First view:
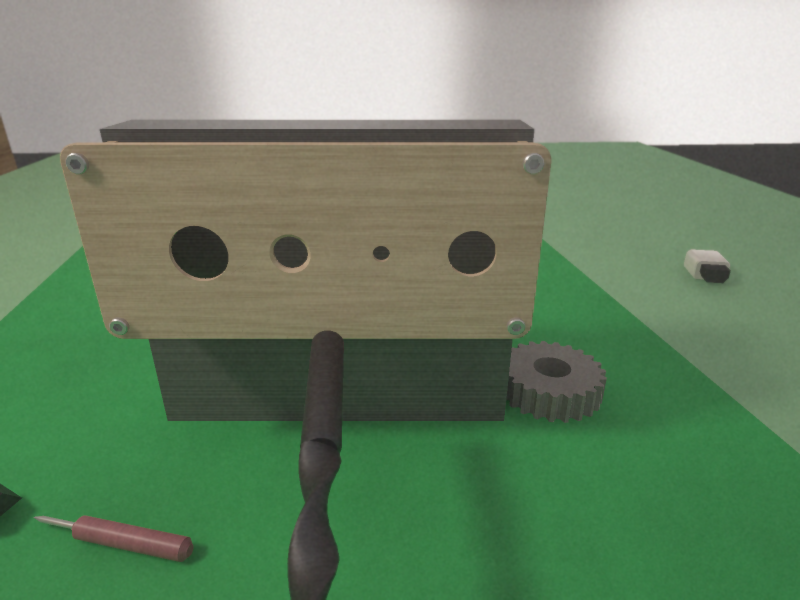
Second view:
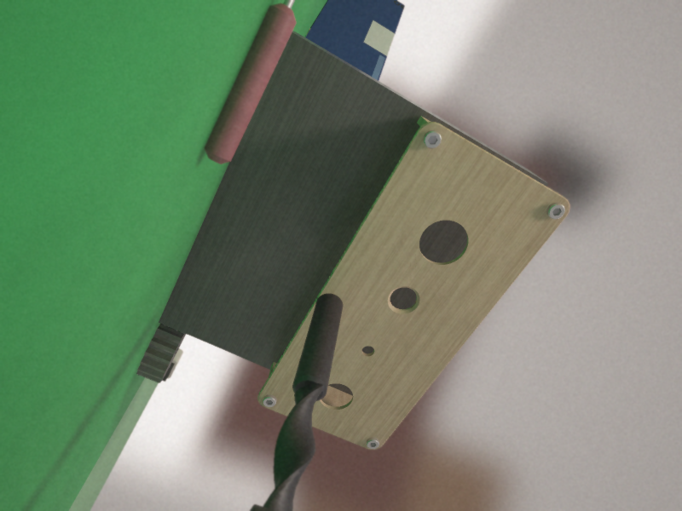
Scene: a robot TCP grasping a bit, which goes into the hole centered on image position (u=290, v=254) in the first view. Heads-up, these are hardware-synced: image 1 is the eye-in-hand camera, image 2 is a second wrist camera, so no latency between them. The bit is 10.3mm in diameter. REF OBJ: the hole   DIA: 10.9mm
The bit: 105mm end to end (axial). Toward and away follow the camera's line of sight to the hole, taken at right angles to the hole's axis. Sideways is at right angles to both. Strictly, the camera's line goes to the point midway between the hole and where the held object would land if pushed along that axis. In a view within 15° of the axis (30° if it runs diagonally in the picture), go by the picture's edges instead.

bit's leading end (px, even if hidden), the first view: [327, 342]
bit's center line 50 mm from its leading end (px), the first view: [320, 458]
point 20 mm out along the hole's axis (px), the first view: [276, 279]
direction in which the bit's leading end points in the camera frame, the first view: [-0.08, -0.50, 0.86]
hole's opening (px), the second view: [403, 300]
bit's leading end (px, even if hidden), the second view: [330, 303]
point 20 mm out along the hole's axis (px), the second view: [410, 328]
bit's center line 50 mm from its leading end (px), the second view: [307, 398]
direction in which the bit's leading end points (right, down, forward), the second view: [0.11, -0.45, 0.89]
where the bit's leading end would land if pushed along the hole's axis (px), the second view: [330, 293]
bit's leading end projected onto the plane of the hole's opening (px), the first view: [330, 330]
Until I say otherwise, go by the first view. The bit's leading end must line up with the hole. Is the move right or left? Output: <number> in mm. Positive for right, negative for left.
-20.4
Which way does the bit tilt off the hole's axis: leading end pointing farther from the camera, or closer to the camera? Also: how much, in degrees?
closer, 2 deg
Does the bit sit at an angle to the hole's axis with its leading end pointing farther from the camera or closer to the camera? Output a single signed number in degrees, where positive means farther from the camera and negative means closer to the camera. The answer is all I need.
-2
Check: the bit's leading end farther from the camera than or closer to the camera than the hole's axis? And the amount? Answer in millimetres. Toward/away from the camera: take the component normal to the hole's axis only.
farther, 21.3 mm
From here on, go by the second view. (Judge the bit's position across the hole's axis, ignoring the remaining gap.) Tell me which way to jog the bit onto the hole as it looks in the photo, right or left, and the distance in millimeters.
Right, 28.9 millimeters
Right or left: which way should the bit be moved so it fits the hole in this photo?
right
